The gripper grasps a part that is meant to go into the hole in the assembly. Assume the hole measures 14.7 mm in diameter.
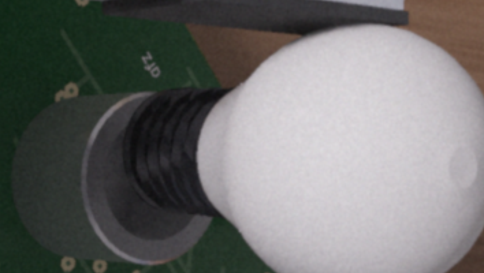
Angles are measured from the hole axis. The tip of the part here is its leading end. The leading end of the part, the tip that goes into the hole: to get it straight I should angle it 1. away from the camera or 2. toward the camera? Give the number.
2

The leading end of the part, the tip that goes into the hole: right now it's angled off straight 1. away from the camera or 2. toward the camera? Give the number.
1

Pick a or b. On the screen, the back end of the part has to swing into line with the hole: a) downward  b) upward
b

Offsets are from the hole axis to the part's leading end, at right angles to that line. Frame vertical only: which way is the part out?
Toward the top

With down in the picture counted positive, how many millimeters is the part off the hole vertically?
-3.2 mm

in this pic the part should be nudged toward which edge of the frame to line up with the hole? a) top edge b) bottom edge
b

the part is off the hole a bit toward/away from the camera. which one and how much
toward, 4.9 mm
